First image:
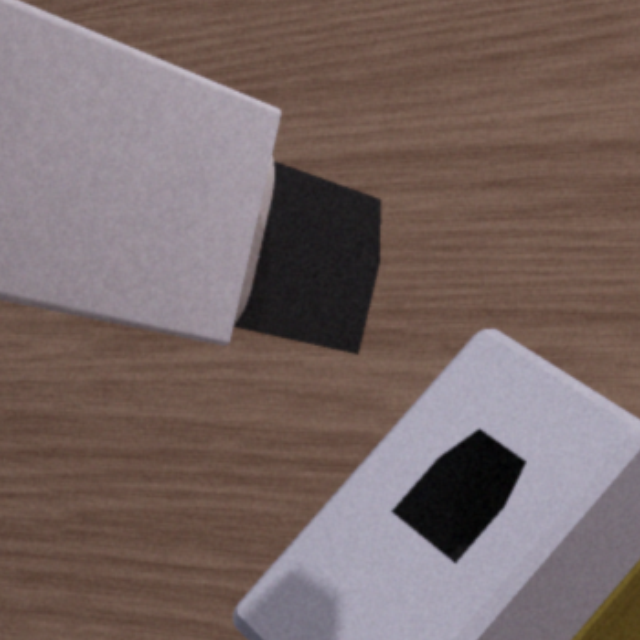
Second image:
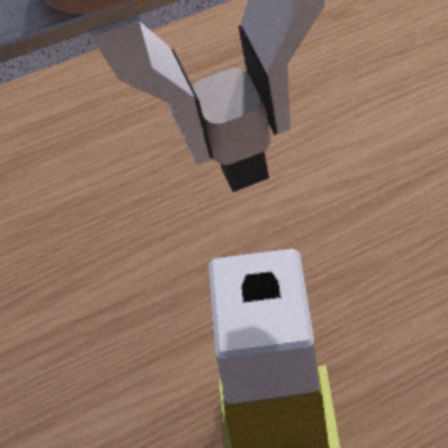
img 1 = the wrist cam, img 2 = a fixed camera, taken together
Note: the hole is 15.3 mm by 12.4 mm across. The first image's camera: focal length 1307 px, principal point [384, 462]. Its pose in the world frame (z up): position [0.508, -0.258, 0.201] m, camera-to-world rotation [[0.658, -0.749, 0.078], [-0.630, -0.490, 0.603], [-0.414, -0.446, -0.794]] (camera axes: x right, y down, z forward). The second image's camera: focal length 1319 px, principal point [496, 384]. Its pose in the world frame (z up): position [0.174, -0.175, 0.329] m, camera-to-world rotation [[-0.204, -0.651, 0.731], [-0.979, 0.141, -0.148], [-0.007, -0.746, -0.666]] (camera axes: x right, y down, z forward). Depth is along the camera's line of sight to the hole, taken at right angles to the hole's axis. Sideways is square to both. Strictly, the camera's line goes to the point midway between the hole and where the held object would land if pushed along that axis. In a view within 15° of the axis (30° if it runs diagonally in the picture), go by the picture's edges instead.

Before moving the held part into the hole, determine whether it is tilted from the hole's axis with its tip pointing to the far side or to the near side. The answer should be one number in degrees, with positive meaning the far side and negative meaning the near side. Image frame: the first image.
4
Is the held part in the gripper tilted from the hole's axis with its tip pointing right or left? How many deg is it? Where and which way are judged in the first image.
right, 25°
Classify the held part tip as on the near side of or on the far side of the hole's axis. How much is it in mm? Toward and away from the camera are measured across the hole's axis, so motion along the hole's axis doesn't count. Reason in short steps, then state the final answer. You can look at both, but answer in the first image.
The first image: tip at [335, 270], hole at [462, 490]
The second image: tip at [241, 167], hole at [260, 286]
Let g be the gap along the axis, d the offset away from the first image's camera, and s the offset to the right in the first image
s ≈ 4.5 mm
In the first image it looks 24.6 mm out along the axis: 0.56 g + 0.83 d - 0.02 s = 24.6
In the second image it looks 36.9 mm out along the axis: 0.8 g + 0.13 d + 0.58 s = 36.9
Solving: g = 42.7 mm, d = 0.9 mm
Answer: far side, 0.9 mm
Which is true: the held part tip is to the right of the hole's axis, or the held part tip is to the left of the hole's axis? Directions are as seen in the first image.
right
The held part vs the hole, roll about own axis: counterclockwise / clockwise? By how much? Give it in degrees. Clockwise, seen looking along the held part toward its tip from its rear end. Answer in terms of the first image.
counterclockwise, 16°
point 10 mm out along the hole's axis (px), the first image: [431, 454]
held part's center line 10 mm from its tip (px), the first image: [260, 249]
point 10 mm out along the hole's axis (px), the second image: [256, 261]
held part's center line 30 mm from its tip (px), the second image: [229, 110]
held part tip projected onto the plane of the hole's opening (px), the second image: [259, 278]
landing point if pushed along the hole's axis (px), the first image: [487, 462]
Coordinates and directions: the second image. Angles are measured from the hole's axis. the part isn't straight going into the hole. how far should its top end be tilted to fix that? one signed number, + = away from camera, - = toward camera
+25°
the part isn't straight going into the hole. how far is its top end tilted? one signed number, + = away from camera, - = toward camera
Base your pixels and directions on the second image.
-25°
